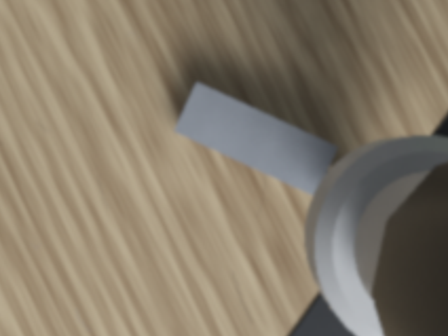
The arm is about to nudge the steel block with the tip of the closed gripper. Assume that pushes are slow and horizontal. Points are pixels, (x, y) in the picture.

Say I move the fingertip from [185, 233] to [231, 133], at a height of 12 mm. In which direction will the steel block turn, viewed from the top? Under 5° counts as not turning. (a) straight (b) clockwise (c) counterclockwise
b
